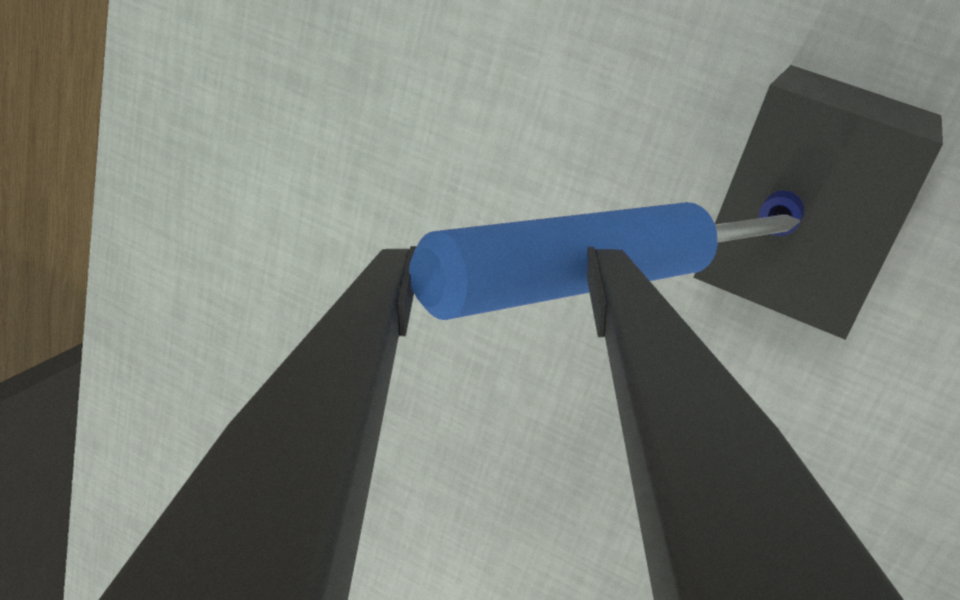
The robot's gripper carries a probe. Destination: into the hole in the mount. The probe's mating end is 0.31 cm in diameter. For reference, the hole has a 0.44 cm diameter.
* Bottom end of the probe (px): x=798, y=220
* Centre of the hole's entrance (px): x=779, y=216
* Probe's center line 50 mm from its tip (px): x=619, y=248
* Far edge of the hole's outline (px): x=774, y=226
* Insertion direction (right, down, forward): [0.41, -0.33, 0.85]
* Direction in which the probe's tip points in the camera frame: [0.77, -0.14, 0.63]
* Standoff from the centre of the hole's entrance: 1.3 mm
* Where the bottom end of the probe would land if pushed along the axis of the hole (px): x=799, y=219
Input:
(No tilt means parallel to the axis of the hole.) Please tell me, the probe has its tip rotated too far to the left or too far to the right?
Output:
Too far to the right.
